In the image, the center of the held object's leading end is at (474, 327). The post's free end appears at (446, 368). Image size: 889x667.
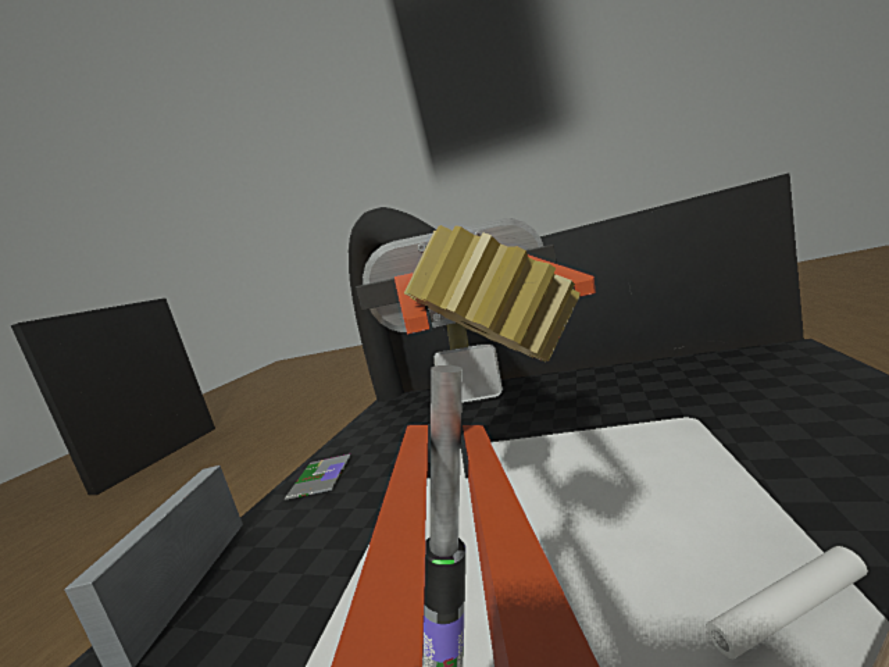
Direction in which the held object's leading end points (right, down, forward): [-0.43, 0.90, -0.01]
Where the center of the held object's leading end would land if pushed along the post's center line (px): (473, 367)
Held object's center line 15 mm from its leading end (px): (496, 283)
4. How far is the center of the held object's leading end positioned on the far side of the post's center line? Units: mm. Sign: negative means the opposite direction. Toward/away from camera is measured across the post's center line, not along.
2
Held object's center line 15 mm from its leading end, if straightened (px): (476, 277)
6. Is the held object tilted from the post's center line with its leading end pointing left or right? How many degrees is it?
24° left
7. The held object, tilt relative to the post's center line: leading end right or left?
Left
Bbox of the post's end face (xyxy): [431, 365, 462, 372]
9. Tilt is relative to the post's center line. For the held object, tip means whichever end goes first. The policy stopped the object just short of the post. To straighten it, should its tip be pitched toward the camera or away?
Its tip should be pitched away from the camera.
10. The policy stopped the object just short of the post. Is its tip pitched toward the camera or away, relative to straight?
Its tip is pitched toward the camera.
